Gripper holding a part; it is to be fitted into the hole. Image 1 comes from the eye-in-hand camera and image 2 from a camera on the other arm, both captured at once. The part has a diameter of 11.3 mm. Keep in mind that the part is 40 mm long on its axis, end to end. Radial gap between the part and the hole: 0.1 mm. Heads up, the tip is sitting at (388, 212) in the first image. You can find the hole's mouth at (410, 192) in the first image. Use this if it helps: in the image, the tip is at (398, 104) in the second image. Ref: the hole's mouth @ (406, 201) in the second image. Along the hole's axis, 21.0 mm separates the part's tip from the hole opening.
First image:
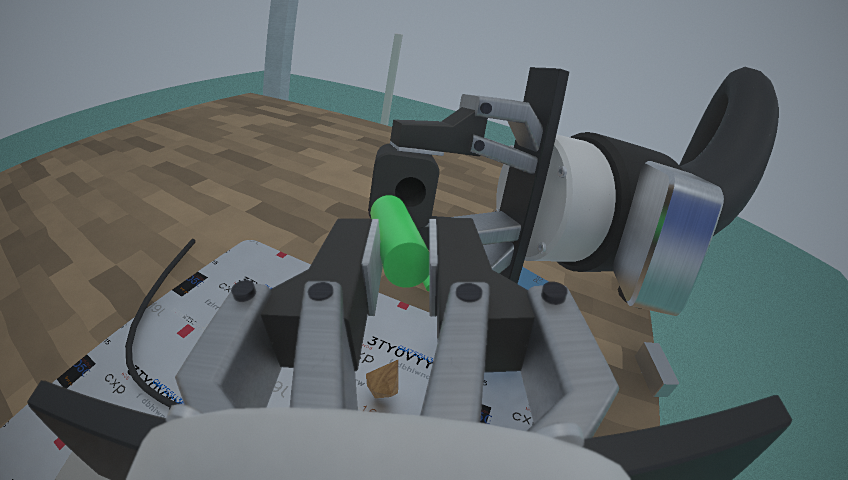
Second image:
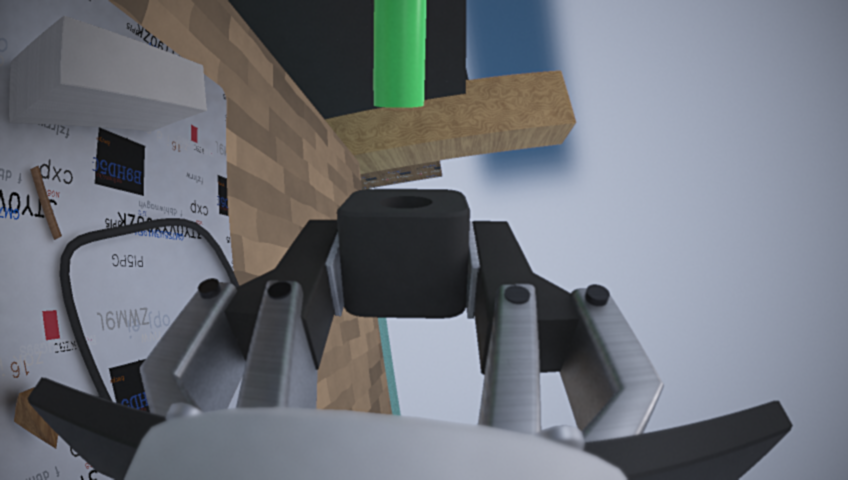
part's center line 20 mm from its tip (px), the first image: (396, 234)
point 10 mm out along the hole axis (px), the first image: (411, 199)
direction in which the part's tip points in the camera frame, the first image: [-0.20, -0.37, 0.91]
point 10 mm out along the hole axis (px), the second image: (405, 156)
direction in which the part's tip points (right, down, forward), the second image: [-0.02, 0.90, 0.44]
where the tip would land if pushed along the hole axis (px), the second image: (399, 193)
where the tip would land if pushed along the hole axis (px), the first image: (388, 194)
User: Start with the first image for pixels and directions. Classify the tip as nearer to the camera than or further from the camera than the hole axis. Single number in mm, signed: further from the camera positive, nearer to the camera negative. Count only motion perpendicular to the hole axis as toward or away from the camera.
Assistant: 0.3
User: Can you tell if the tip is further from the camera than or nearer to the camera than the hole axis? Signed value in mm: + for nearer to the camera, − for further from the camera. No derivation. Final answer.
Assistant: -0.3
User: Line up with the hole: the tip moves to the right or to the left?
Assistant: right
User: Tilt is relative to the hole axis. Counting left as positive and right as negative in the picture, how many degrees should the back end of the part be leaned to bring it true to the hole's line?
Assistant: 7°
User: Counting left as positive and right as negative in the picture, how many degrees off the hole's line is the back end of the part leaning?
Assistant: -7°
